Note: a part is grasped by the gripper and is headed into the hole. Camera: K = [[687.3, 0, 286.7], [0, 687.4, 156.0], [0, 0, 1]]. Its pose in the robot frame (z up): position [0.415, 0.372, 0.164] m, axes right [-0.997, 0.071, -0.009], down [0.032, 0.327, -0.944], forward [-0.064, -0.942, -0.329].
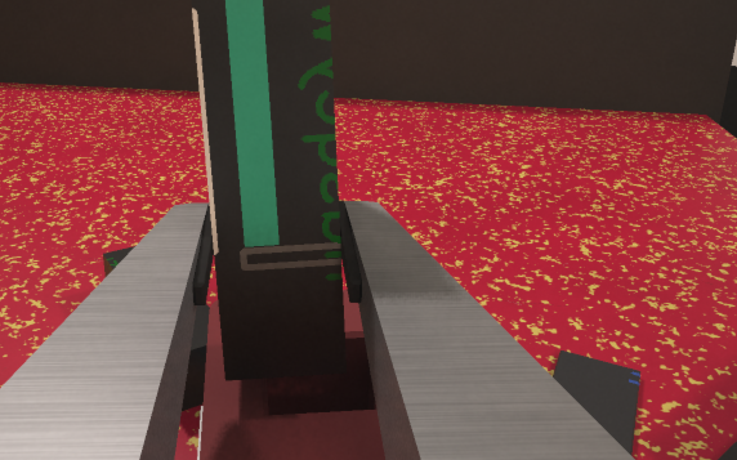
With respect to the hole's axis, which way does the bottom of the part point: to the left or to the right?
Right
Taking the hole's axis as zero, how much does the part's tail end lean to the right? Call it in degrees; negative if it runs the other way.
-3
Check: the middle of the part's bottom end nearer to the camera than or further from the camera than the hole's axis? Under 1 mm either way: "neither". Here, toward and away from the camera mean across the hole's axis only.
Nearer
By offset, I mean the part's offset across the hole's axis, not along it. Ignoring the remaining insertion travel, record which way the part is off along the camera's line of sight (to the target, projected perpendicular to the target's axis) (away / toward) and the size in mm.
Toward, 3 mm
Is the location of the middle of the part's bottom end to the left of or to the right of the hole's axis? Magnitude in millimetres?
Left, 8 mm
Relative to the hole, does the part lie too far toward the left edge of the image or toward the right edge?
It lies too far toward the left edge.
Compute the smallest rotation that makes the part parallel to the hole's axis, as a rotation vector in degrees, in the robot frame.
[-7, -3, 0]
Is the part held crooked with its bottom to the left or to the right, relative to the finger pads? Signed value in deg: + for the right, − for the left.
+3
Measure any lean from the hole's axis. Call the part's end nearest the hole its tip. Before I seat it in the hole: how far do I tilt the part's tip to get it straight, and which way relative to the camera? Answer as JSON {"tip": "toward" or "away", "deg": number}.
{"tip": "away", "deg": 7}
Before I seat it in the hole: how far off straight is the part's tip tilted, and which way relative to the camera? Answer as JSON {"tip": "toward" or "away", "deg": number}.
{"tip": "toward", "deg": 7}
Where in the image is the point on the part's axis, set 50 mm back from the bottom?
(269, 115)
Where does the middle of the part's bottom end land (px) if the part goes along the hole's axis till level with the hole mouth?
(285, 378)
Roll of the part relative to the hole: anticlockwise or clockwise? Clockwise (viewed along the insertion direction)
Clockwise
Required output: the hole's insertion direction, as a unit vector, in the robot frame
[0.00, 0.00, -1.00]
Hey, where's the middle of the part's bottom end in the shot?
(285, 347)
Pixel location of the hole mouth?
(324, 369)
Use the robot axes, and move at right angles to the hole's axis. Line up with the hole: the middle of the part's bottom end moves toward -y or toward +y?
-y
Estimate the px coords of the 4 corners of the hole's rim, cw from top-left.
(263, 338), (370, 333), (394, 404), (268, 411)
